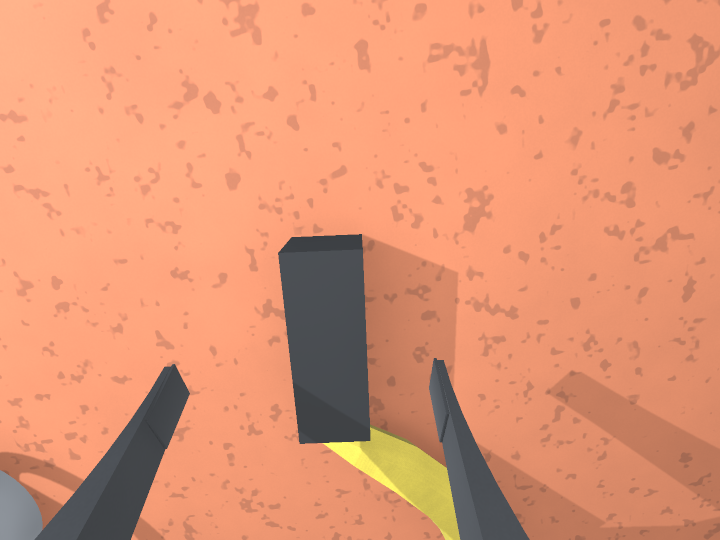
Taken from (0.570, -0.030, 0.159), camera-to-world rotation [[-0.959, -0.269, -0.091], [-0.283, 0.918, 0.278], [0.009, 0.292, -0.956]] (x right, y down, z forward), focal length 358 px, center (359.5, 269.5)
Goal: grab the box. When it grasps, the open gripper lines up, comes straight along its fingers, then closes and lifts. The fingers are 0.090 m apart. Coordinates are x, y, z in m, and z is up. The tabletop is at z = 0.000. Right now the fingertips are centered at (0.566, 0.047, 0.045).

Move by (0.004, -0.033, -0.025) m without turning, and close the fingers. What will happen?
It's held firmly, and lifts cleanly.

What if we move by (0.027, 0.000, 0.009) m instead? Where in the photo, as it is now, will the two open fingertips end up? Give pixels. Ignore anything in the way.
(87, 375) and (359, 369)

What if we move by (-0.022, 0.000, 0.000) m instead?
(242, 393) and (486, 387)

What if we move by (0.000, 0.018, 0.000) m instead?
(176, 418) and (415, 412)

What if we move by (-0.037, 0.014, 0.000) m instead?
(273, 432) and (508, 426)
